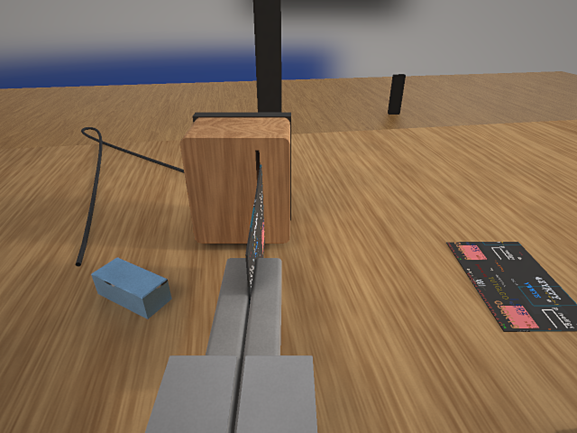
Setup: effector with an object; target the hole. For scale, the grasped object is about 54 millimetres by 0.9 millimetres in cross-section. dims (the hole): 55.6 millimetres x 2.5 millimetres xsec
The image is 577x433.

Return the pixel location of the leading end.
(262, 205)
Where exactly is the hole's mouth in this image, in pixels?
(259, 190)
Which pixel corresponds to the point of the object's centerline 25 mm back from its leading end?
(260, 227)
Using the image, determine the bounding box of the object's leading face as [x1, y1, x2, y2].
[260, 166, 264, 240]
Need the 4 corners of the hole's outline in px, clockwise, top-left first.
(255, 150), (259, 150), (262, 226), (258, 226)
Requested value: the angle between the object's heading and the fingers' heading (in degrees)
1
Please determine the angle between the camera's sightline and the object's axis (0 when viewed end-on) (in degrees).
29
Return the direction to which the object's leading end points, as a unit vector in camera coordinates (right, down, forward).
[0.00, -0.51, 0.86]
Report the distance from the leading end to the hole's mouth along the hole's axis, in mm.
22
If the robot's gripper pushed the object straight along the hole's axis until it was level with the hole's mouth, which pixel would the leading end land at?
(264, 189)
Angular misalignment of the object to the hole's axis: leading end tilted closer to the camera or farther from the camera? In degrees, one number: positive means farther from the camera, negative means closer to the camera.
0
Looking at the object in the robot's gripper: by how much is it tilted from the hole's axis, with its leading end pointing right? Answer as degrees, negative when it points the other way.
0
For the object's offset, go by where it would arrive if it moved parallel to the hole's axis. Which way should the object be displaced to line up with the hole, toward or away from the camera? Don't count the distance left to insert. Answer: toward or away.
away
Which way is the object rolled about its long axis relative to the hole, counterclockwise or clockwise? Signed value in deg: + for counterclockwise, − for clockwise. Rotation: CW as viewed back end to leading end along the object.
0
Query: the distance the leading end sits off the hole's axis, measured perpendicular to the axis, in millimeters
4
